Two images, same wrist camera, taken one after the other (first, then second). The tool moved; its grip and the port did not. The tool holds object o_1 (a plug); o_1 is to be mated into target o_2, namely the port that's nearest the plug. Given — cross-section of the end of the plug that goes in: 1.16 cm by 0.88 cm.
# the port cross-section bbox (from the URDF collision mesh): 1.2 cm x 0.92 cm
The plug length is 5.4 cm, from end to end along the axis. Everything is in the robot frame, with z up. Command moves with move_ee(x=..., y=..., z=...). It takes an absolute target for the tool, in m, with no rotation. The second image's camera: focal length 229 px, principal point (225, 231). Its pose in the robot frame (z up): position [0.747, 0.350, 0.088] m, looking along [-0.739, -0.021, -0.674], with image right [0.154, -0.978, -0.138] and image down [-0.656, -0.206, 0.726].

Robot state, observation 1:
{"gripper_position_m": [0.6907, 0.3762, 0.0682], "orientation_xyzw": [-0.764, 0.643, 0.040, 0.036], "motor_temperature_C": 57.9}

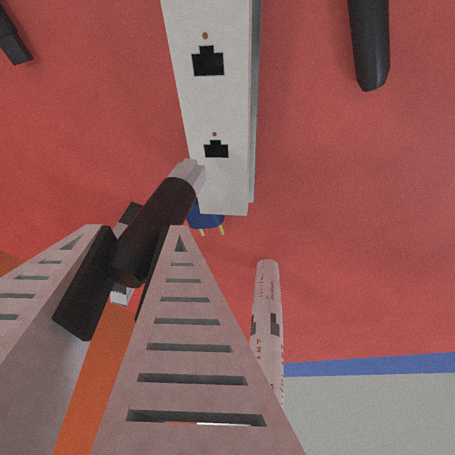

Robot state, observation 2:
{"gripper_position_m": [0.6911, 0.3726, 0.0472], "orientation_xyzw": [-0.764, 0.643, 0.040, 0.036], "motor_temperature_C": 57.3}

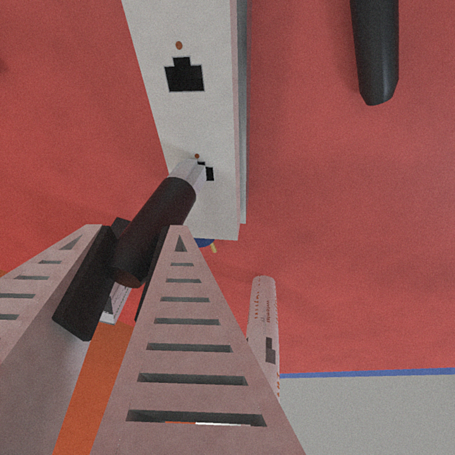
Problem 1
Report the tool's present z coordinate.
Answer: 0.0472 m
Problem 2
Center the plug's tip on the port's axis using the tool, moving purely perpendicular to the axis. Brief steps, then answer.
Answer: Now at [0.6911, 0.3726, 0.0472]
Move by [-0.0023, -0.0028, 0.0000]
x: 0.6911 - 0.0023 = 0.6888
y: 0.3726 - 0.0028 = 0.3698
z: 0.0472 + 0.0000 = 0.0472
=> move_ee(x=0.6888, y=0.3698, z=0.0472)
